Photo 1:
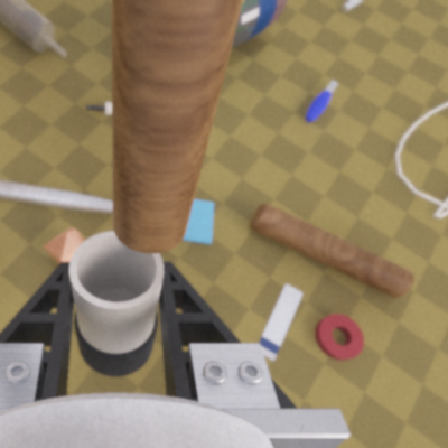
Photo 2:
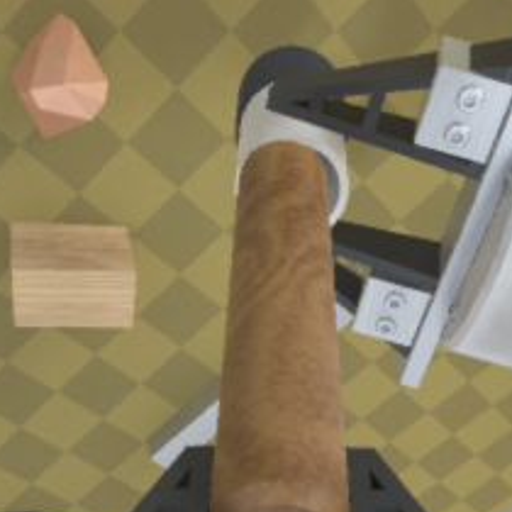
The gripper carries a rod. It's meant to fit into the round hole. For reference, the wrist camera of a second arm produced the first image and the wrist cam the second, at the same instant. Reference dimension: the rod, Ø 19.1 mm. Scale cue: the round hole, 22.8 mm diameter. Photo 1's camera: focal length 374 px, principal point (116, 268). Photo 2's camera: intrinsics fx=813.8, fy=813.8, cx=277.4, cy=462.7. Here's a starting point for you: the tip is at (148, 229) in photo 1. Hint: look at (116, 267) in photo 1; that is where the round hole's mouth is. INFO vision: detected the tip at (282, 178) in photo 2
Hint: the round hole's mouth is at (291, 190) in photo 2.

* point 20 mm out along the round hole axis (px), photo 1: (117, 219)
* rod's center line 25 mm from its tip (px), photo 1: (158, 151)
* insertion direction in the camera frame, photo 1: [-0.01, 0.56, 0.83]
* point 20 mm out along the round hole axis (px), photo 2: (292, 235)
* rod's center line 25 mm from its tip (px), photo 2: (282, 239)
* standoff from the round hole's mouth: 12.0 mm
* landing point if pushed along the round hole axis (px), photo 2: (282, 153)
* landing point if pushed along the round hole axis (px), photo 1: (145, 256)
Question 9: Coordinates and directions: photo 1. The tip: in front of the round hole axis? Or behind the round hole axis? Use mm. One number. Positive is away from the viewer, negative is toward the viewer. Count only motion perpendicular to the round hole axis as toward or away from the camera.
4.6
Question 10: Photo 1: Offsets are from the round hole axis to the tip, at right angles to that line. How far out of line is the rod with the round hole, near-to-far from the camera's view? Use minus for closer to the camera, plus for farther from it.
+4.6 mm
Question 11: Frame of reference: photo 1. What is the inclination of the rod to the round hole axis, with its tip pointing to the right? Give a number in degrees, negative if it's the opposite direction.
0
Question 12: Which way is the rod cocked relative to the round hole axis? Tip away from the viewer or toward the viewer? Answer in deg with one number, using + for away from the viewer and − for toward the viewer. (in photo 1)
0
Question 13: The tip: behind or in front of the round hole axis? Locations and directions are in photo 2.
in front
